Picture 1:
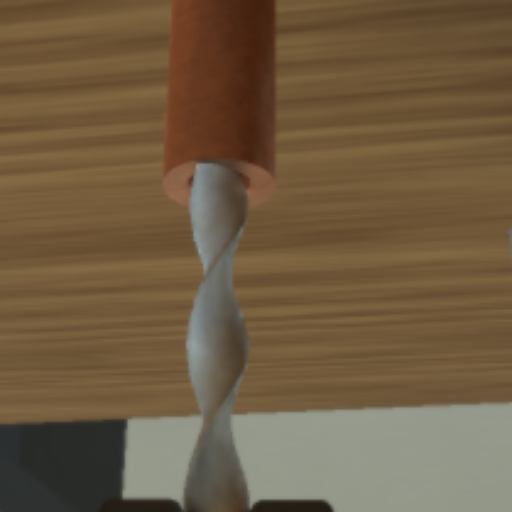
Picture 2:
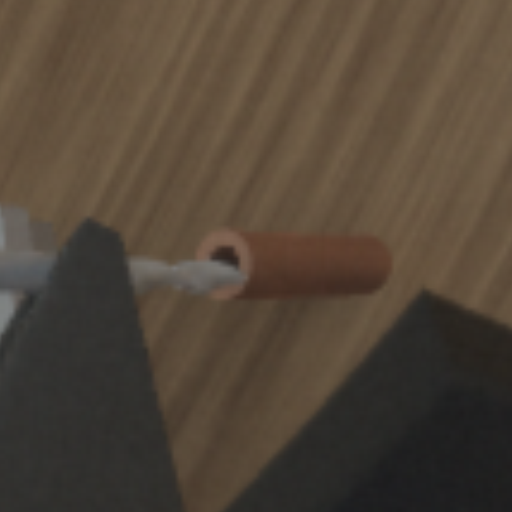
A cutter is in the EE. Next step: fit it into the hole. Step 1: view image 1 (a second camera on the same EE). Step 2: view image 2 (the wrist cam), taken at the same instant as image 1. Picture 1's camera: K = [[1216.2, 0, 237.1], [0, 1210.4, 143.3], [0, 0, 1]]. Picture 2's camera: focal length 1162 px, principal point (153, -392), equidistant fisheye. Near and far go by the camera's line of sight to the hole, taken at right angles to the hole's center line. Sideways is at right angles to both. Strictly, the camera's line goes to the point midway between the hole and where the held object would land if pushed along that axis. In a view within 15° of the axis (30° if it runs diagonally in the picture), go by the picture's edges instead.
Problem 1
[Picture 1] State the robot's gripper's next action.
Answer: Move the cutter 2.9 mm away from the camera. Then slide it straight in.
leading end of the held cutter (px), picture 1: (219, 173)
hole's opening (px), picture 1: (219, 186)
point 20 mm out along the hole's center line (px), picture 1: (214, 386)
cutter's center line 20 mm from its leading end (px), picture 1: (217, 377)
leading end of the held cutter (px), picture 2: (231, 277)
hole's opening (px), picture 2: (222, 264)
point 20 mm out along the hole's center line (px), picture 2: (129, 261)
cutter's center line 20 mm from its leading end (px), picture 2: (138, 276)
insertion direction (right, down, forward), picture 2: [0.68, 0.42, 0.61]
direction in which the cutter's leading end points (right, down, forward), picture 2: [0.68, 0.41, 0.61]
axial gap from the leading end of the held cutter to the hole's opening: 0.2 mm
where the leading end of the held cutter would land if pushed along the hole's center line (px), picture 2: (232, 277)
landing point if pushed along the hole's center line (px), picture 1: (219, 171)
